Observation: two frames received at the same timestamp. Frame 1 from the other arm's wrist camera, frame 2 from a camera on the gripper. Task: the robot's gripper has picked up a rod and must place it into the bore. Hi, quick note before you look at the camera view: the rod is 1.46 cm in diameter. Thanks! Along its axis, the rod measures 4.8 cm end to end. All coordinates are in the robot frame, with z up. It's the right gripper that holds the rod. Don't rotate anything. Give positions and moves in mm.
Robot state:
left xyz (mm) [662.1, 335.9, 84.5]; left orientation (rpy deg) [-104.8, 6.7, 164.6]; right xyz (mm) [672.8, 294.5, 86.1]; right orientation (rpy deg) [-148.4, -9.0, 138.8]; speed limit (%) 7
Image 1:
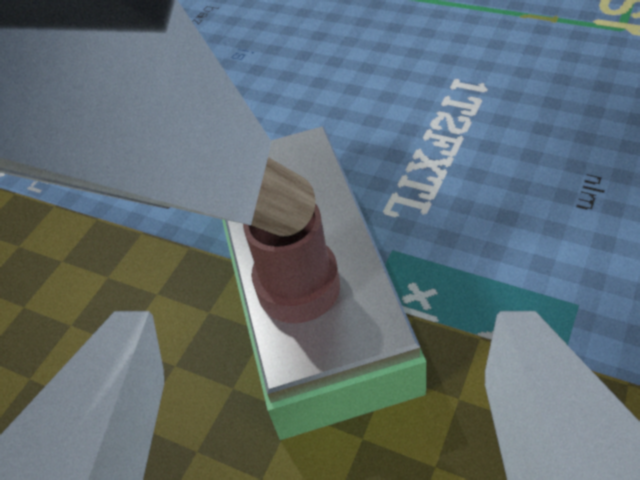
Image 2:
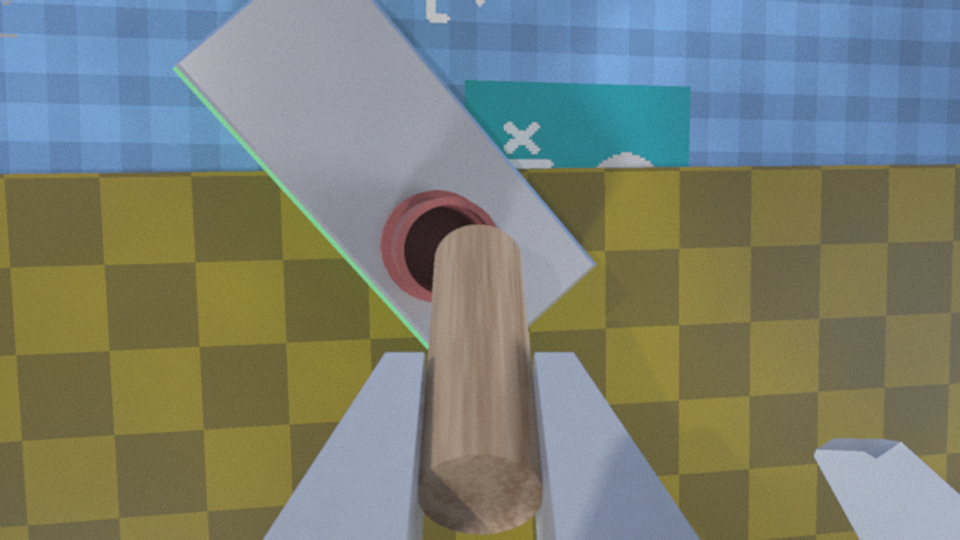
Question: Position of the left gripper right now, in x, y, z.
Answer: [662.1, 335.9, 84.5]
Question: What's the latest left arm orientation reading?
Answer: [-104.8, 6.7, 164.6]
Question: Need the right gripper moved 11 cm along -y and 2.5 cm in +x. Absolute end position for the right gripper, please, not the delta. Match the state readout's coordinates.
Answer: [697.8, 184.5, 86.1]
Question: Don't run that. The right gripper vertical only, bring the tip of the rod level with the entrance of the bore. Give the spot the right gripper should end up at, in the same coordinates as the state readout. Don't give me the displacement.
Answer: [672.8, 294.5, 77.4]
